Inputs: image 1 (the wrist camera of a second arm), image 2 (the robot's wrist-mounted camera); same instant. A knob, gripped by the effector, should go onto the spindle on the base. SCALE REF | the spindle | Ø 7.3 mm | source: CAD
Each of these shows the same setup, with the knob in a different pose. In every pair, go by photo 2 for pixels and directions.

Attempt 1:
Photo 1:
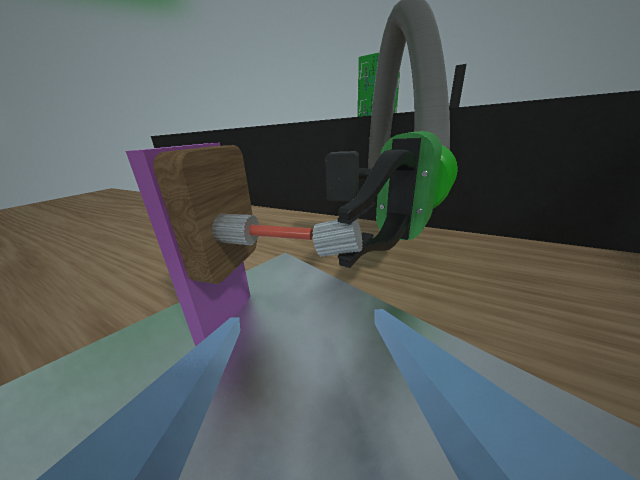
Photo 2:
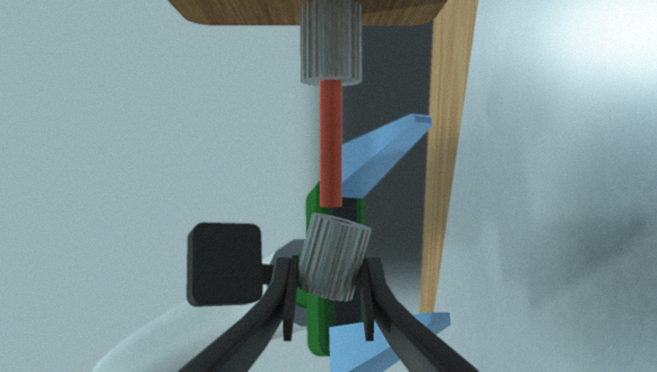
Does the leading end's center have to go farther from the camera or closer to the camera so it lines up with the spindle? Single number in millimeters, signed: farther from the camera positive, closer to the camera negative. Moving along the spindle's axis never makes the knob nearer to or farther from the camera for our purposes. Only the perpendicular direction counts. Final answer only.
0
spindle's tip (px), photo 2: (330, 206)

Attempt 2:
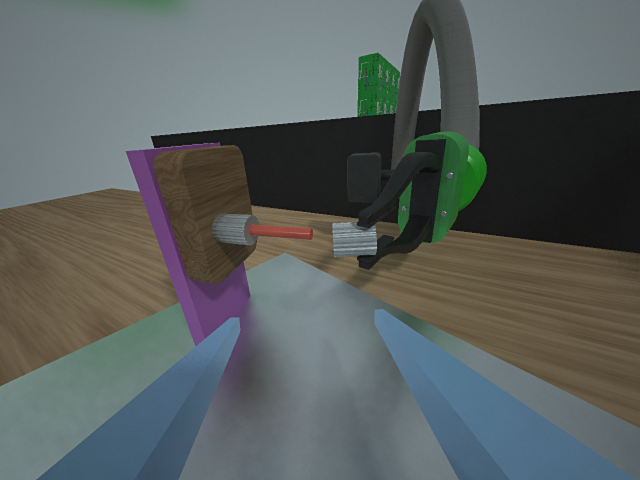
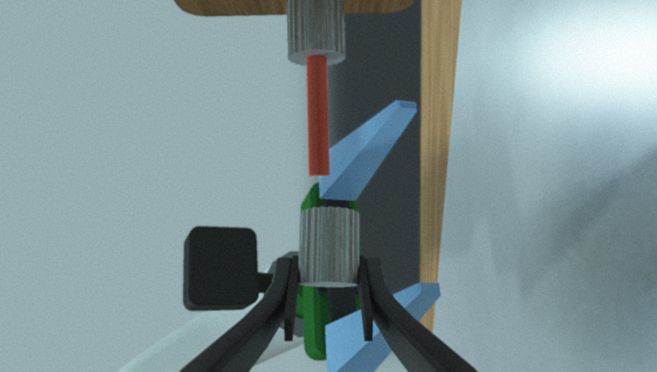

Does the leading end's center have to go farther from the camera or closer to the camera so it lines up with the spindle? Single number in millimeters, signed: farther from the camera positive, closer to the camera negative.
1
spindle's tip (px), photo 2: (319, 175)
